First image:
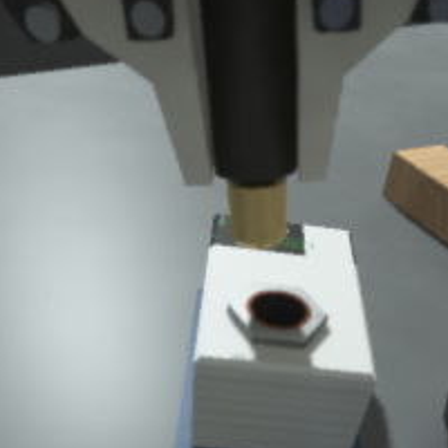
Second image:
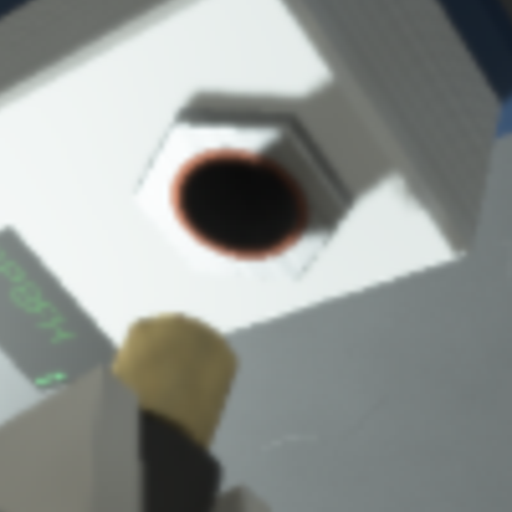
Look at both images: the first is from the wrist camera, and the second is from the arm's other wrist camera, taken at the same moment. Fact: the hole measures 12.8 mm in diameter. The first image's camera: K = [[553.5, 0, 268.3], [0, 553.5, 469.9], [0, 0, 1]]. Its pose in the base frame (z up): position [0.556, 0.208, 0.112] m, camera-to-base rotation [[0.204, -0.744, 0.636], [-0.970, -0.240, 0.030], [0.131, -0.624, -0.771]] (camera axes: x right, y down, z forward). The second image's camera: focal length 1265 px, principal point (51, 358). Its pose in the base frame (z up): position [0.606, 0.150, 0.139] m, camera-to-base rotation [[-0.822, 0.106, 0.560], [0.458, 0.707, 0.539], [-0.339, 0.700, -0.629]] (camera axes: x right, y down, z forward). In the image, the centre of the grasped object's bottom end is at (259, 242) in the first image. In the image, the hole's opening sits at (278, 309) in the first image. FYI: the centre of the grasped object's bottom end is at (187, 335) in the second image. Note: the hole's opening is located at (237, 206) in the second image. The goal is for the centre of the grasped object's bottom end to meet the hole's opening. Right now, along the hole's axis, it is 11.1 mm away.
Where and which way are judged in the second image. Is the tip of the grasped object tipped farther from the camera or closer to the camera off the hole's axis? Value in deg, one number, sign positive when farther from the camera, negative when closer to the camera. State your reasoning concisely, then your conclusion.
If it were straight, the grasped object would be seen about 48° from end-on
It's seen about 62° from end-on
Its back end leans 62 - 48 = 14° farther from the camera, so its tip points closer to the camera
Answer: -14
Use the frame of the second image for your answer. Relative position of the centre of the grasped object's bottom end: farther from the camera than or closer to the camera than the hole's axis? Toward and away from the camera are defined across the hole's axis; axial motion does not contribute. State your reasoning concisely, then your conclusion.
The second image: tip at (187, 335), hole at (237, 206)
The first image: tip at (259, 242), hole at (278, 309)
Let g be the gap along the axis, d the offset away from the second image's camera, and s the offset to the right in the second image
s ≈ 0.1 mm
In the second image it looks 14.2 mm out along the axis: 0.66 g + 0.75 d = 14.2
In the first image it looks -6.5 mm across the axis (right is positive): -0.71 d - 0.7 s = -6.5
Solving: g = 11.2 mm, d = 9.1 mm
Answer: Farther
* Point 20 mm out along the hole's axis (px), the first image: (293, 222)
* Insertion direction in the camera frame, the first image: [-0.13, 0.62, 0.77]
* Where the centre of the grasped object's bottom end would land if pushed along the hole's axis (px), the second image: (214, 265)
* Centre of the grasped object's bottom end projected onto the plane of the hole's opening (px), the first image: (253, 288)
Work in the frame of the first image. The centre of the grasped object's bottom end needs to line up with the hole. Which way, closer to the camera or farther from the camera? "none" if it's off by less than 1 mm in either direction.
Closer
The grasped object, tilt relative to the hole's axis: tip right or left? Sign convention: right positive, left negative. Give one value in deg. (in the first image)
+10
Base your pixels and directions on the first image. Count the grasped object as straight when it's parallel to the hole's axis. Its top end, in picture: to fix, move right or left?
right
